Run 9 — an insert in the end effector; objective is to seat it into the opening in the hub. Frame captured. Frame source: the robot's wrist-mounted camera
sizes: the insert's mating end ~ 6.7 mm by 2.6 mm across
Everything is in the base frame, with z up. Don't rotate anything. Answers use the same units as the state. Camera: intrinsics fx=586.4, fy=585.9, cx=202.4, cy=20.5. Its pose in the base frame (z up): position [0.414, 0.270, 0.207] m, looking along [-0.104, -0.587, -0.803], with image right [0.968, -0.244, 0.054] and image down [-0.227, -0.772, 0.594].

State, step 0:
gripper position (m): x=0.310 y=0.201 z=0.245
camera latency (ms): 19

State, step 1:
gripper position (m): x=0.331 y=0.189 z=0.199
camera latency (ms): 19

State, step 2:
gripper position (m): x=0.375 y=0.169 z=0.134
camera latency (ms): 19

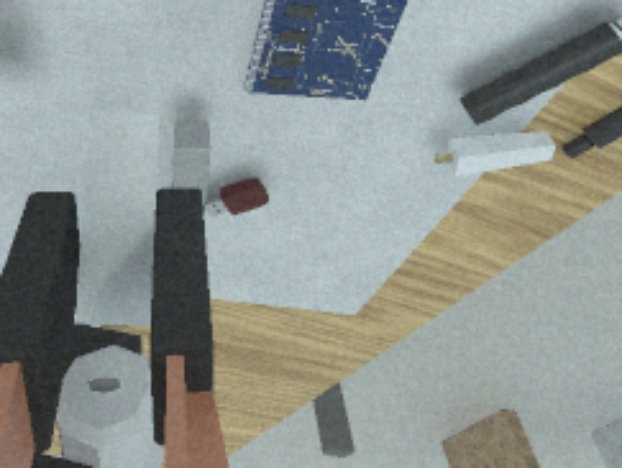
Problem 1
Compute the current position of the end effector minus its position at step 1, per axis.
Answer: x=0.044 y=-0.020 z=-0.065
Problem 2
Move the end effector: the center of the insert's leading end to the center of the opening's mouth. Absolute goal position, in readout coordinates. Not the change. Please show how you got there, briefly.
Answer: Now at x=0.375 y=0.169 z=0.134
Move by x=-0.008 y=-0.017 z=0.004
x: 0.375 - 0.008 = 0.367
y: 0.169 - 0.017 = 0.152
z: 0.134 + 0.004 = 0.138
So: x=0.367 y=0.152 z=0.138
